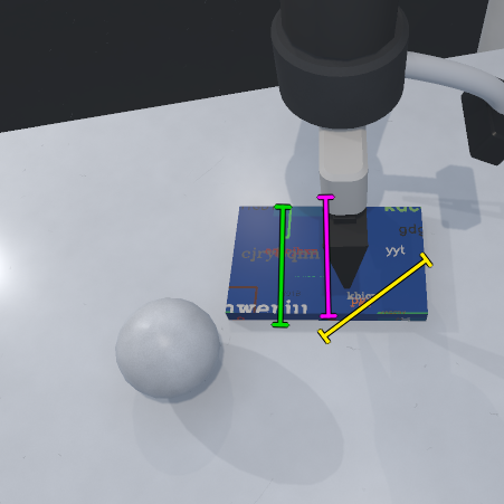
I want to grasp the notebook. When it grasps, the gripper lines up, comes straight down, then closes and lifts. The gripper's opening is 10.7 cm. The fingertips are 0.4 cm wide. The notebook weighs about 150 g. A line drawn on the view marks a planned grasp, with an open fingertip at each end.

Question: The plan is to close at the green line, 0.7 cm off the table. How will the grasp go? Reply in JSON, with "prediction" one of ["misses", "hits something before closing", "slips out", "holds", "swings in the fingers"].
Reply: {"prediction": "holds"}
